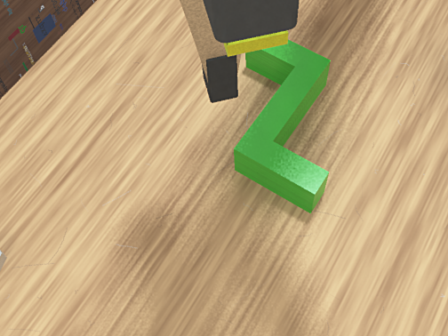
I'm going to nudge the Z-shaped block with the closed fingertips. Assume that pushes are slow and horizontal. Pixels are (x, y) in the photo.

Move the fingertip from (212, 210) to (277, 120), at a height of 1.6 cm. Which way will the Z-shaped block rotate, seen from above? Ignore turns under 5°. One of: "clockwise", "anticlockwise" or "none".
none
